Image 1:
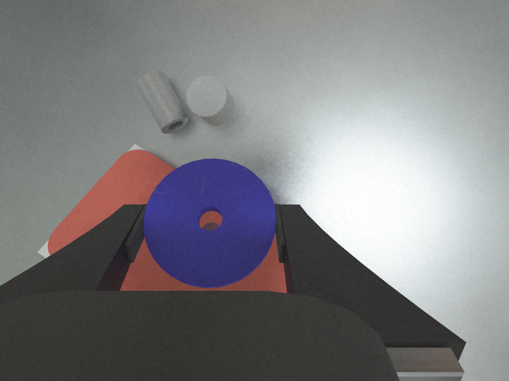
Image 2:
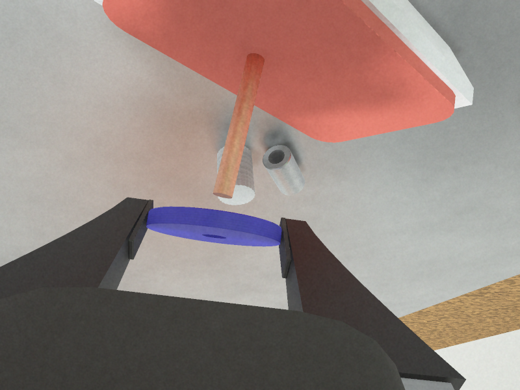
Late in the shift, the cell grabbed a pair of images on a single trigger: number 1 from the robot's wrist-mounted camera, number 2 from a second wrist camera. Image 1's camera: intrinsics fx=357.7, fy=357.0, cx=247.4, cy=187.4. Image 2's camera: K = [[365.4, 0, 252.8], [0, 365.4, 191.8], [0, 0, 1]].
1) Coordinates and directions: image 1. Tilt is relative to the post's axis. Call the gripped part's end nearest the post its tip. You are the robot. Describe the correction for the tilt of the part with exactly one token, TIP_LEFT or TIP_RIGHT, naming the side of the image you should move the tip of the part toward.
TIP_LEFT
